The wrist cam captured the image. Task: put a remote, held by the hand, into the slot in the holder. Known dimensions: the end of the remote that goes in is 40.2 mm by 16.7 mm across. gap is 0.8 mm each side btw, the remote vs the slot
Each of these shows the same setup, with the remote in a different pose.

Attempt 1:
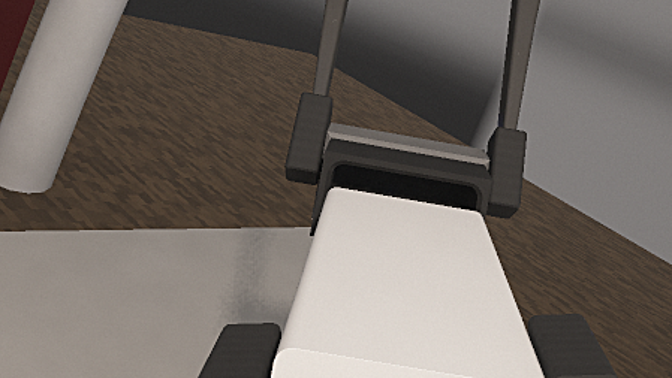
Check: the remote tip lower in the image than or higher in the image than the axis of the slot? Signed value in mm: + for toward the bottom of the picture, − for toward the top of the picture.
0

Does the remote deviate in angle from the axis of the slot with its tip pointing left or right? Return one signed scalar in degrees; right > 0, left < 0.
0

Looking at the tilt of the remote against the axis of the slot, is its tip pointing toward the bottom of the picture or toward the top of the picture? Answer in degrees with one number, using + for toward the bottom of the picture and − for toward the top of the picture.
0
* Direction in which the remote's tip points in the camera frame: [-0.04, -0.02, 1.00]

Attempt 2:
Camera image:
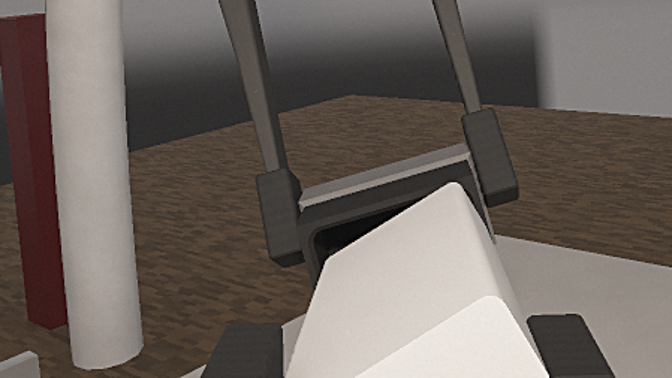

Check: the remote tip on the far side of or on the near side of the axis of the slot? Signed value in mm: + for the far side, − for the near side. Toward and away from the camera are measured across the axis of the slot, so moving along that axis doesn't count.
-1

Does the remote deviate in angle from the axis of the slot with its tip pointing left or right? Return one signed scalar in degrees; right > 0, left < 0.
0

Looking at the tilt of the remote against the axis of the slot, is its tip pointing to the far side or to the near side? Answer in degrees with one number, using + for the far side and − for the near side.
3
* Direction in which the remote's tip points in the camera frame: [-0.02, 0.04, 1.00]

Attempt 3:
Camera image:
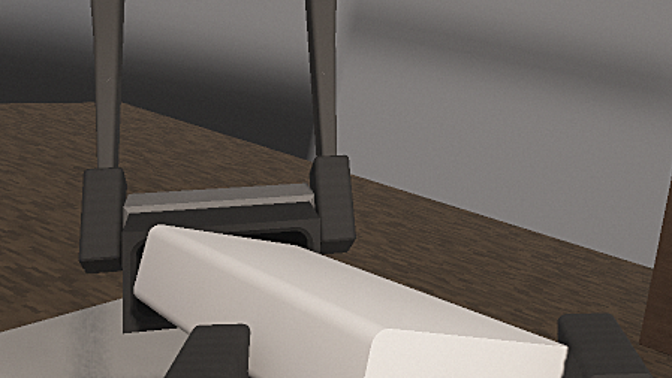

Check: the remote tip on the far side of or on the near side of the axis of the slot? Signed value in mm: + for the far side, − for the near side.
-3

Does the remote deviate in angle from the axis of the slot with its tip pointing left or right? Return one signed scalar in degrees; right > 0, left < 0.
-21

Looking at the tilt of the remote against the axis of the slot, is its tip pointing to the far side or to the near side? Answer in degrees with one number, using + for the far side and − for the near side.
1
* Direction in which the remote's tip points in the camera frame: [-0.58, 0.06, 0.82]

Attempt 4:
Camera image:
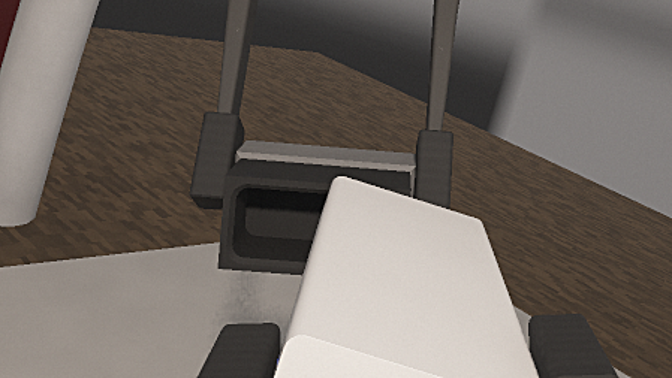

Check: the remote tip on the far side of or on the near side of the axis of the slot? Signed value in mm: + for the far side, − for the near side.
-5

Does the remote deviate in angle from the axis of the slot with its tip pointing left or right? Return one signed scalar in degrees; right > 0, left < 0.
-1
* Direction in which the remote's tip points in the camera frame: [-0.04, -0.03, 1.00]

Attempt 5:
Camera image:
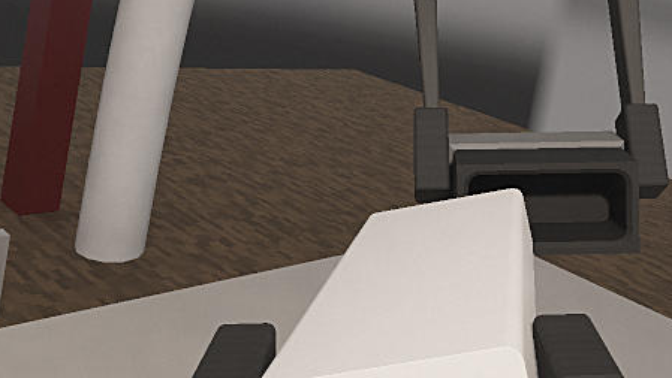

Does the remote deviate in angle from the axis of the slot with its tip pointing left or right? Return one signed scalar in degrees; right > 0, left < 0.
6

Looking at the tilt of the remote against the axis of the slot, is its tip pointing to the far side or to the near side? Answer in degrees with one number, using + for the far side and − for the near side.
2
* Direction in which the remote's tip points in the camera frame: [0.11, -0.01, 0.99]

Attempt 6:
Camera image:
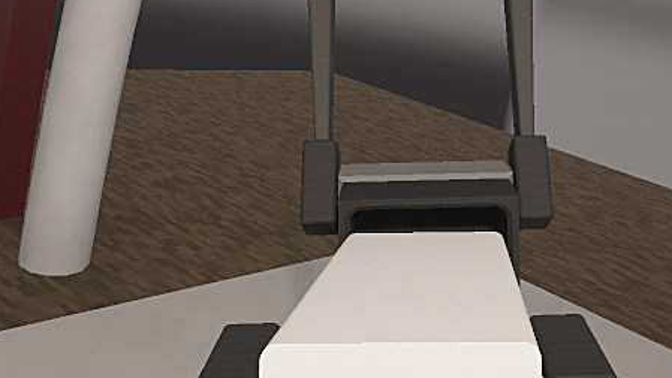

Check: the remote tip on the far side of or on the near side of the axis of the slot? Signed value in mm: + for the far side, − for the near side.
3

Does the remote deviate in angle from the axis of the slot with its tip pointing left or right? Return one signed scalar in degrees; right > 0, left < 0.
3

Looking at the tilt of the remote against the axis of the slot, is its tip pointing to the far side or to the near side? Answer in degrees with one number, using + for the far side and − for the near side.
7
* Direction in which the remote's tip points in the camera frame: [0.04, 0.10, 0.99]

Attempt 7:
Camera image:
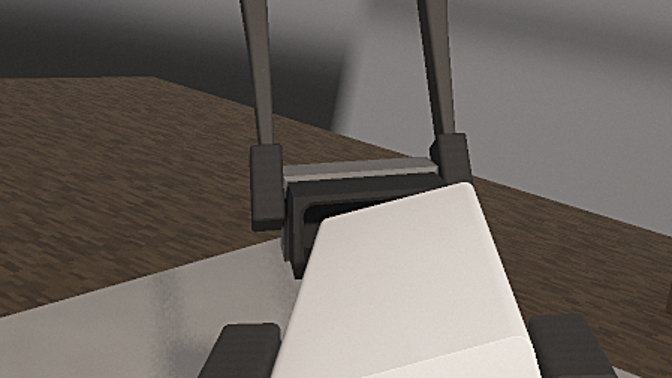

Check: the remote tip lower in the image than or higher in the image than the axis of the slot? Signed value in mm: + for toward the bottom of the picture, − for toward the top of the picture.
-11

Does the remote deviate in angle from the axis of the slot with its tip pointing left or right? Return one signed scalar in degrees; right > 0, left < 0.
11

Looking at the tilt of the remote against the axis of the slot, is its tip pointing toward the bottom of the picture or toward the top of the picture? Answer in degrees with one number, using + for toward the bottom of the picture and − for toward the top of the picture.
0
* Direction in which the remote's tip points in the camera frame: [-0.03, -0.02, 1.00]

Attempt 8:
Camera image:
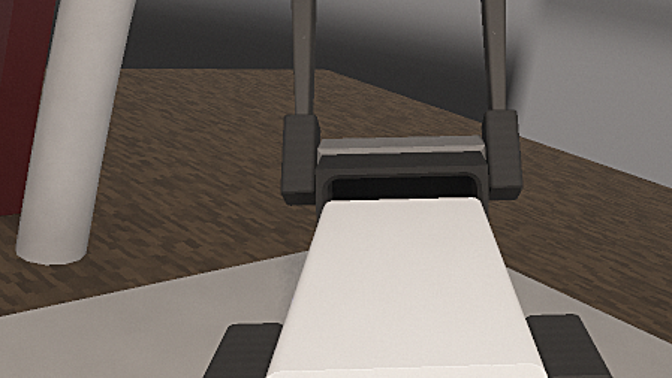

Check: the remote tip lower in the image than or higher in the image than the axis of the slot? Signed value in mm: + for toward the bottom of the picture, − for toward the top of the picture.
0

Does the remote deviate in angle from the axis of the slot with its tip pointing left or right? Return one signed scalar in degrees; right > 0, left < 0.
0

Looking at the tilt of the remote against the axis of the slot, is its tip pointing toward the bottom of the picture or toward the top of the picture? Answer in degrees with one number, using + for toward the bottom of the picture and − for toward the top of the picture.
0
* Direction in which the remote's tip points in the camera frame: [-0.03, -0.02, 1.00]
